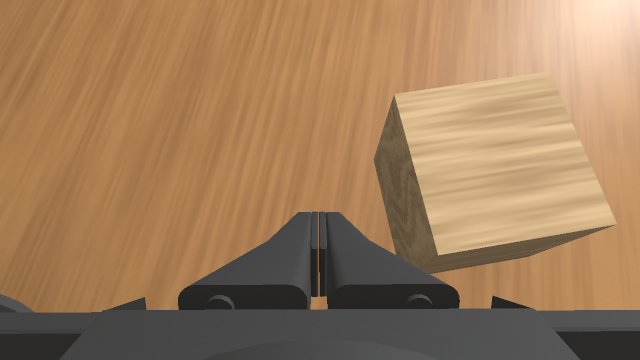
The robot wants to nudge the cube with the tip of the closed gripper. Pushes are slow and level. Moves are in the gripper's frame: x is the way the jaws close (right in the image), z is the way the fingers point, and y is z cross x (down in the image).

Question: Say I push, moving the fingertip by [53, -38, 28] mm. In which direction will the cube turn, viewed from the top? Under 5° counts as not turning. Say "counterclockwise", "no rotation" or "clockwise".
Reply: clockwise

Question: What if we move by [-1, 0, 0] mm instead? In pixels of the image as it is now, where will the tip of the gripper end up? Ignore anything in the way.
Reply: [315, 232]

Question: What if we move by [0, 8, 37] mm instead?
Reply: [318, 215]
